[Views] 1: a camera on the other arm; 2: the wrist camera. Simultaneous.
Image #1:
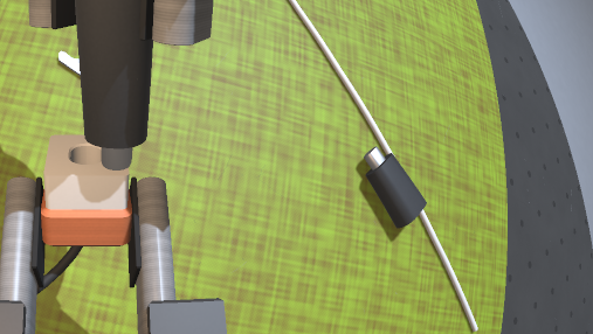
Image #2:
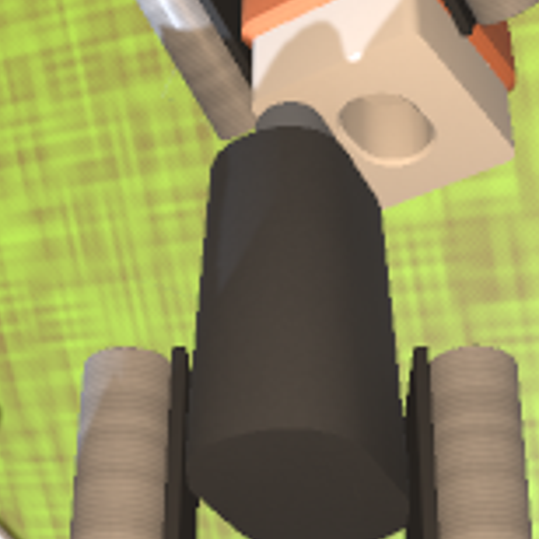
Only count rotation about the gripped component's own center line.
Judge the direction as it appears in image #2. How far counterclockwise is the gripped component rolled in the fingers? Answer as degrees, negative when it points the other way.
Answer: 25
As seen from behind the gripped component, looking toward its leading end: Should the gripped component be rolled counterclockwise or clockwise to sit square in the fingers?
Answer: Clockwise
